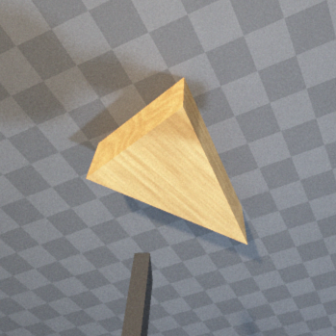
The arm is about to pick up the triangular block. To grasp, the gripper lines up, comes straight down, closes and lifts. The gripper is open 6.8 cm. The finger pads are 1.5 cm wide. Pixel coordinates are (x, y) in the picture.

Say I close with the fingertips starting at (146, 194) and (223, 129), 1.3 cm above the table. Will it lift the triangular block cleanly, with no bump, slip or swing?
Yes.
